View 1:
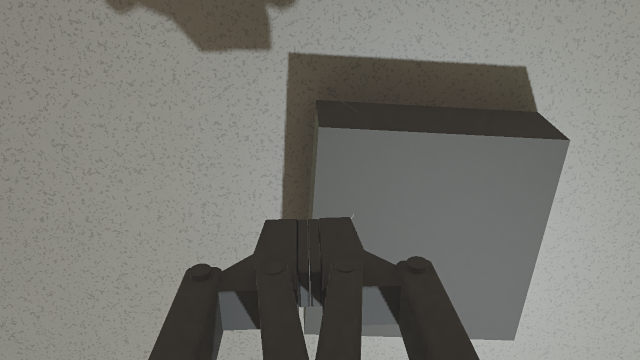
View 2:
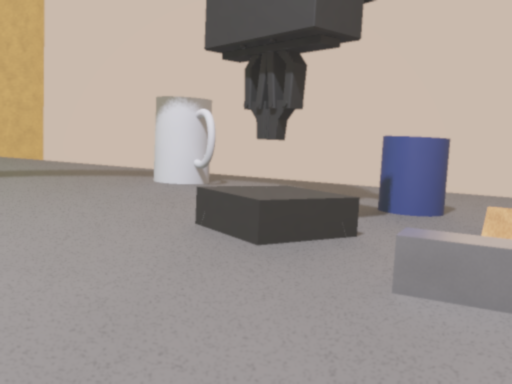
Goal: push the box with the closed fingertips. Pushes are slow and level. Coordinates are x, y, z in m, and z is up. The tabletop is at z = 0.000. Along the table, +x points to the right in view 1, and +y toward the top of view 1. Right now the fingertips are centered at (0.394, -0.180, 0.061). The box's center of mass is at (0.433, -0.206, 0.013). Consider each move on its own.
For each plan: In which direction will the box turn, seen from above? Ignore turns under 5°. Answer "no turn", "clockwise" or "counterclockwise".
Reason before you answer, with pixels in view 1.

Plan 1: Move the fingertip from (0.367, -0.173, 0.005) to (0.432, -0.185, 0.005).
Center of mass: (419, 224)
Path: (226, 132) to (414, 161)
Looking along the push, its line passes 0.020 m left of the center of mass.
Pushing on the left turns it clockwise.
Answer: clockwise

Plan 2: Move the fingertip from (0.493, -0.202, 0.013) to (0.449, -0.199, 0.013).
Center of mass: (419, 224)
Path: (585, 212) to (465, 207)
Looking along the push, its line passes 0.008 m right of the center of mass.
Pushing on the right turns it counterclockwise.
Answer: counterclockwise

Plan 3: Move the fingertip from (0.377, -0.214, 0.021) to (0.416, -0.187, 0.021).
Center of mass: (419, 224)
Path: (260, 259) to (374, 187)
Looking along the push, its line passes 0.025 m left of the center of mass.
Pushing on the left turns it clockwise.
Answer: clockwise

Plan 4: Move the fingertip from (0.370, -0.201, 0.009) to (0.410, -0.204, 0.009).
Center of mass: (419, 224)
Path: (239, 211) to (352, 216)
The line of the push goes through the center of mass.
That leaves almost no lever to turn it.
Answer: no turn
